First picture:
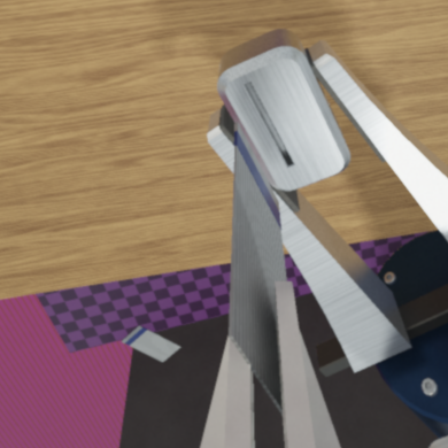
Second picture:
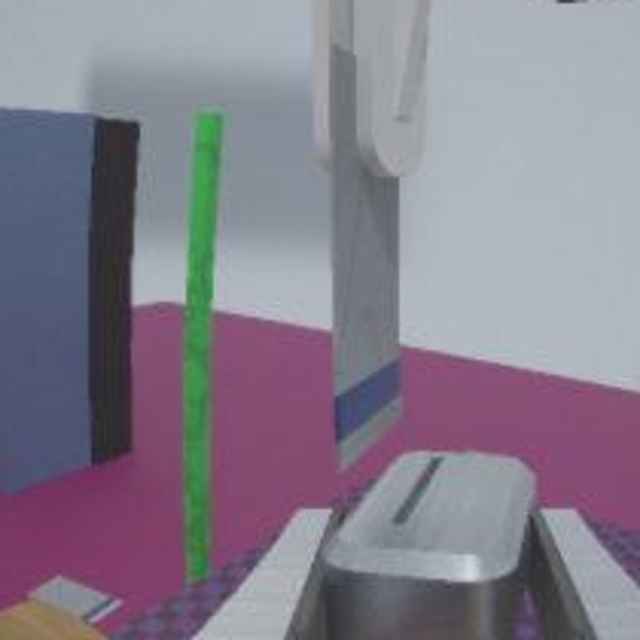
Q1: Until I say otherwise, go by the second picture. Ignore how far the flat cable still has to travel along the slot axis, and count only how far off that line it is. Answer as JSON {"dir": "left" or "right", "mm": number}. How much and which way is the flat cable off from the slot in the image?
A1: {"dir": "left", "mm": 6.8}

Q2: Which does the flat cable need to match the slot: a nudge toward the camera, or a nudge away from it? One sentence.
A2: It needs a nudge away from the camera.

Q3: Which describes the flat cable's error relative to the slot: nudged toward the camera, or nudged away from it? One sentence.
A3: It's nudged toward the camera.
